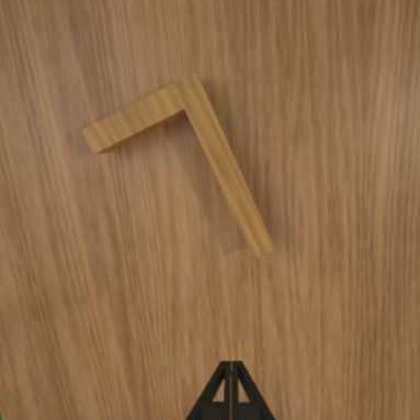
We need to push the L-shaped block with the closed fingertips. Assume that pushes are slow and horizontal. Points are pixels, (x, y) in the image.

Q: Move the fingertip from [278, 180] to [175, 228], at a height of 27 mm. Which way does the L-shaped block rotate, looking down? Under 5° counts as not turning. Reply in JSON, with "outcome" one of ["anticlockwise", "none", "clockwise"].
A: {"outcome": "clockwise"}

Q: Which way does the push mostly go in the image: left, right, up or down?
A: left
